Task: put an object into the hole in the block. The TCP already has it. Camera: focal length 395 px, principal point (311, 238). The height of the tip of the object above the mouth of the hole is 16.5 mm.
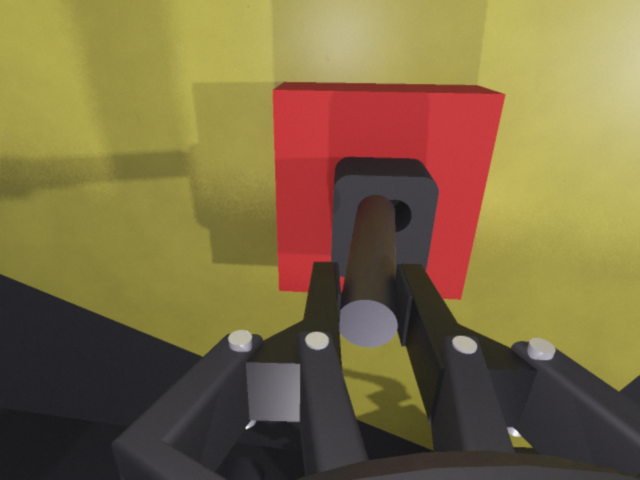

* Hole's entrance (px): (393, 216)
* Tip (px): (375, 212)
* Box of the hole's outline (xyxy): [375, 199, 411, 232]
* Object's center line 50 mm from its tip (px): (370, 280)
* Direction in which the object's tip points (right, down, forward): [0.17, -0.47, 0.87]
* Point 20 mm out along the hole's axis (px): (399, 235)
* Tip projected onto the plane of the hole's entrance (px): (372, 198)
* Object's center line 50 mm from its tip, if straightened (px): (388, 277)

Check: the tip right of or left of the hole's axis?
Left

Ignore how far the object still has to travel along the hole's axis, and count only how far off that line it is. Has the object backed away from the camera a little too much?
No

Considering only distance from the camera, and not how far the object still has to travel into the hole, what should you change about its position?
Move it farther from the camera

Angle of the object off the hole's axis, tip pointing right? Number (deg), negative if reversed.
6

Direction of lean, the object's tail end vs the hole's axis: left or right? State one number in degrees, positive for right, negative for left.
-6
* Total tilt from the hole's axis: 6 deg
